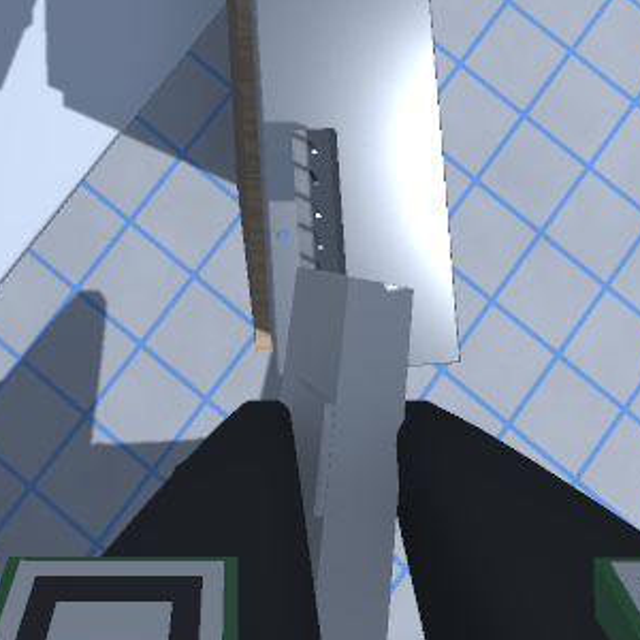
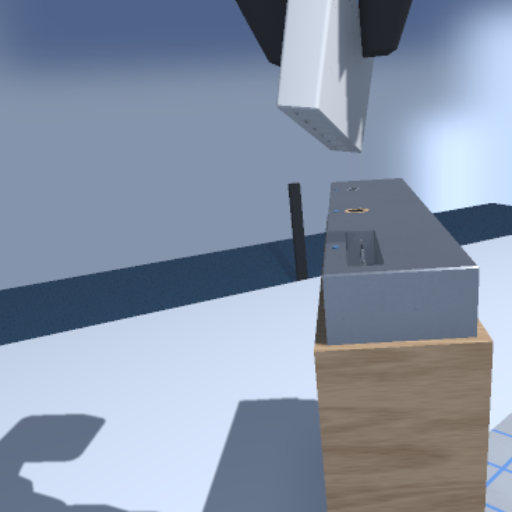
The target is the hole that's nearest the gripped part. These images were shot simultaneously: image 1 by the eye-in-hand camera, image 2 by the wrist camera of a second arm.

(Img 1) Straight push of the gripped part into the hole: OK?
Not yet. Tilt the gripped part's back end 14 degrees to the left and 11 degrees further from the camera, pivoting on its leading end. Roll it 15 degrees anticlockwise, as seen from its back end. Move the gripped part 11.3 mm to the right and 13.7 mm nearer to the camera. Then push it straight in.

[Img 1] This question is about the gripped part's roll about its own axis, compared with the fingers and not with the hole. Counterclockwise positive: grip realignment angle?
+10°

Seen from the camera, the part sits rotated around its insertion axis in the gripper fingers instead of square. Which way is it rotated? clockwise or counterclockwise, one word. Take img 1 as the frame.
clockwise
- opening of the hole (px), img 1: [320, 233]
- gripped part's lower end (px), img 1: [305, 410]
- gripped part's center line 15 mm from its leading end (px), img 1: [336, 440]
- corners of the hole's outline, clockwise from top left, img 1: [291, 130], [336, 127], [351, 339], [305, 342]
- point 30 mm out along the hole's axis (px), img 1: [348, 298]
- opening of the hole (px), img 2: [362, 246]
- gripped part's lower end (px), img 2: [324, 133]
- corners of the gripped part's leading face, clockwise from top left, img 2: [274, 106], [317, 109], [362, 153], [329, 150]
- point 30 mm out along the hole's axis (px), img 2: [357, 125]
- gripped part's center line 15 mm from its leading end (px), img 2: [333, 61]
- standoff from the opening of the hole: 29.4 mm
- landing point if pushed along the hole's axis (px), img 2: [333, 263]
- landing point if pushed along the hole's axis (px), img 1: [286, 323]

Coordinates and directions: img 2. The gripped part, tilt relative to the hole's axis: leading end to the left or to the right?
left

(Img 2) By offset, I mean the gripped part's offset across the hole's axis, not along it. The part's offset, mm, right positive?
-7.6 mm

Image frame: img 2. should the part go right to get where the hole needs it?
yes
